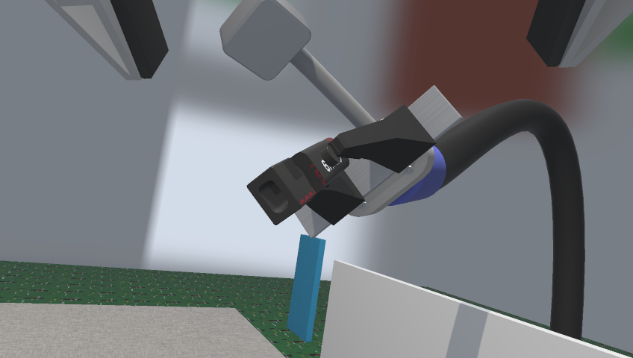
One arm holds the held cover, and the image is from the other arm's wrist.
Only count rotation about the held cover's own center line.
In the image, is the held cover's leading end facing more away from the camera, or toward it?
Toward

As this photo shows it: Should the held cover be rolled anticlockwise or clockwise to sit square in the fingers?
Anticlockwise
